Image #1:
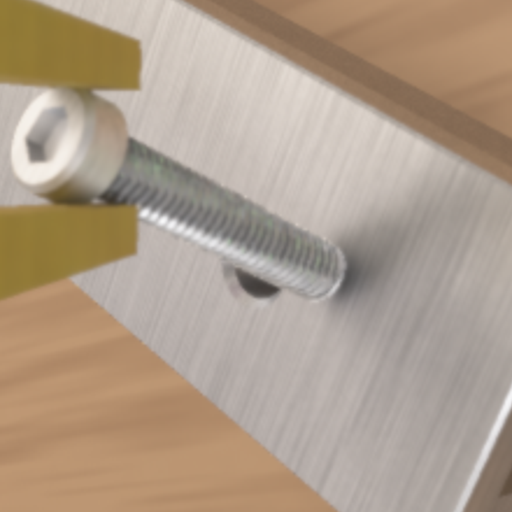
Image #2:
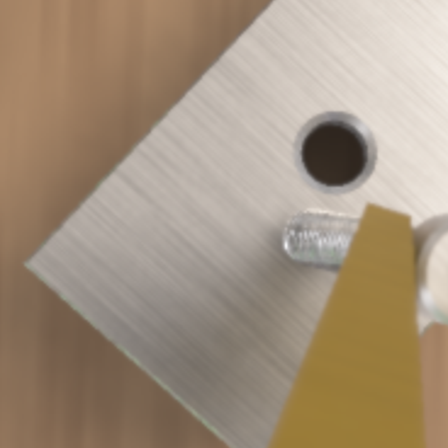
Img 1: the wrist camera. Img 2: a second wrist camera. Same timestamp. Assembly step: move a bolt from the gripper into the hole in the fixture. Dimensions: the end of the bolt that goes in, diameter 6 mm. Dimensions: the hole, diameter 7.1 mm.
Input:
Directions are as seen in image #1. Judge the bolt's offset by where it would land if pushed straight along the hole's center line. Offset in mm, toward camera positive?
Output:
9.3 mm

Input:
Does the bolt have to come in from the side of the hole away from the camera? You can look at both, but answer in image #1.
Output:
No

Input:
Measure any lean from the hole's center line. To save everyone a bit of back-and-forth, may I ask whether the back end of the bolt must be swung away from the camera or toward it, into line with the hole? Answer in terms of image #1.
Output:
Away

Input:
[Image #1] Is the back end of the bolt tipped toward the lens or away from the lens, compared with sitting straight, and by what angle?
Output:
Toward the lens, 4°

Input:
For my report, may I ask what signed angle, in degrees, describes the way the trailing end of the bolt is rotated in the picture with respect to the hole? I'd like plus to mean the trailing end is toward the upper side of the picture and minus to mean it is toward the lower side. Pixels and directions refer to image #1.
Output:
+20°
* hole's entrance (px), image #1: [254, 263]
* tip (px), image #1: [320, 272]
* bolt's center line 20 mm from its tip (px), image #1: [181, 202]
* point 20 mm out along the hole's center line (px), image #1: [103, 272]
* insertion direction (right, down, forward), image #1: [0.77, 0.01, 0.63]
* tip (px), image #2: [308, 236]
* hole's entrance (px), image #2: [335, 152]
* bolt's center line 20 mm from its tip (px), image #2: [389, 254]
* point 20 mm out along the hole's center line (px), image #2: [350, 132]
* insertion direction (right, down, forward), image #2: [-0.11, 0.04, 0.99]
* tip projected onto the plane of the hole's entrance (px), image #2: [308, 237]
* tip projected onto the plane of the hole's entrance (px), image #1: [328, 271]

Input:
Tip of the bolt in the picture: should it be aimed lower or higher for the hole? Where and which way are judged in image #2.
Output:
lower

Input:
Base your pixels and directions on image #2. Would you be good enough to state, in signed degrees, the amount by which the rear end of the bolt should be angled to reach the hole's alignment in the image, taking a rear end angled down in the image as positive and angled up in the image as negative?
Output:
-7°

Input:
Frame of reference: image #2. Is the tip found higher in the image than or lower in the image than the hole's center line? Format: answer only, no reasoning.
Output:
lower

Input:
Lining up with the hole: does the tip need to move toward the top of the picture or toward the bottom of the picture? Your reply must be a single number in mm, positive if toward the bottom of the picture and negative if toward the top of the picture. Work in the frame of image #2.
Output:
-9.0
